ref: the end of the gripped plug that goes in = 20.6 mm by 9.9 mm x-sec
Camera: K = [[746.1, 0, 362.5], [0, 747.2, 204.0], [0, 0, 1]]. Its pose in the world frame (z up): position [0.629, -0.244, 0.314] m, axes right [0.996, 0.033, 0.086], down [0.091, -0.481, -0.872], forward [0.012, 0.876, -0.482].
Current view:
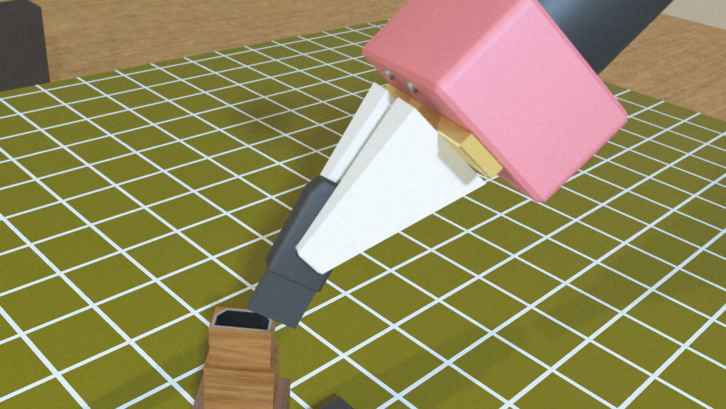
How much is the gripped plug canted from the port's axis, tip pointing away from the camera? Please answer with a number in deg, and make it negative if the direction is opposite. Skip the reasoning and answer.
-14
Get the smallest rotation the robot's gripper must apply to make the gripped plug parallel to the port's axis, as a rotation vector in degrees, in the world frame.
[17, -24, 0]
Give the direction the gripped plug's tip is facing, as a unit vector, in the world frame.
[-0.40, -0.29, -0.87]
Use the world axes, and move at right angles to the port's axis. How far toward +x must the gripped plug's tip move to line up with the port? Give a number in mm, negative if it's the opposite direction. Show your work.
Move to the right ≈ -10.9 mm, along [0.99, 0.14, 0.00]
Move further from the camera ≈ 4.4 mm, along [-0.14, 0.99, 0.00]
x: -10.9 × 0.99 + 4.4 × -0.14 = -11.4 mm
So: -11.4
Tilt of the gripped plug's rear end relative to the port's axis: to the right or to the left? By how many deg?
26° right
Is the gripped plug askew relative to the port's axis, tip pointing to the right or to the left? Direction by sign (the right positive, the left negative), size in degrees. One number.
-26
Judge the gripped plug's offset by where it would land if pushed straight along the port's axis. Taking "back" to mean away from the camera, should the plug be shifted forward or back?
back
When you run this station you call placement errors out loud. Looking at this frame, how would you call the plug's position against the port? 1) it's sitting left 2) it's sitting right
2
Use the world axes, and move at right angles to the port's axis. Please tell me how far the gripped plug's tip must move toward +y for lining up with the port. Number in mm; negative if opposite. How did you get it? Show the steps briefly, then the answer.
Move to the right ≈ -10.9 mm, along [0.99, 0.14, 0.00]
Move further from the camera ≈ 4.4 mm, along [-0.14, 0.99, 0.00]
y: -10.9 × 0.14 + 4.4 × 0.99 = 2.8 mm
So: 2.8
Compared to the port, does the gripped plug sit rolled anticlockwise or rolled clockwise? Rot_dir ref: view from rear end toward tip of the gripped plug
anticlockwise
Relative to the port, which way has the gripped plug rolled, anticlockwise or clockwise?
anticlockwise
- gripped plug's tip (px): (270, 314)
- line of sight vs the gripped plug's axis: 70°
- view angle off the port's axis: 52°
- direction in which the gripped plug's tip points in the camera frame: [-0.49, 0.86, 0.16]
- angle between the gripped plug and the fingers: 16°
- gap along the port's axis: 6.0 mm
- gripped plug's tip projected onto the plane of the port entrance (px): (270, 326)
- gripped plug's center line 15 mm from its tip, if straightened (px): (271, 283)
